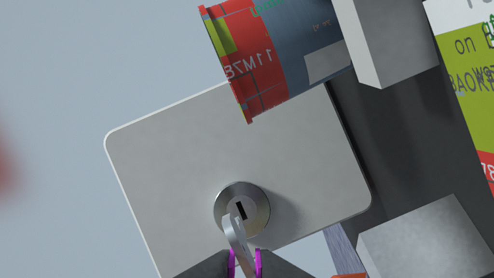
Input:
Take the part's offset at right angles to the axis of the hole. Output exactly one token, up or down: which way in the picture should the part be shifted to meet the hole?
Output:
up
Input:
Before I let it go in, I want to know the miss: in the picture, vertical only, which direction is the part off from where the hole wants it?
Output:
Down
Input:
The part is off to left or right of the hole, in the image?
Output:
Left
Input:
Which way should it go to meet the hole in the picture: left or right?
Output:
Right
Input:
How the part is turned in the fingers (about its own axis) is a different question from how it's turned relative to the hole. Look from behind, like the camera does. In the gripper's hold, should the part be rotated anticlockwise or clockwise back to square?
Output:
It should be rotated clockwise by 26 degrees.
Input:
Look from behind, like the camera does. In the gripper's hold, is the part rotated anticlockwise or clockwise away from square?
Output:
It's rotated anticlockwise by 26 degrees.
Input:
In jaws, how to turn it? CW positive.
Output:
+26°
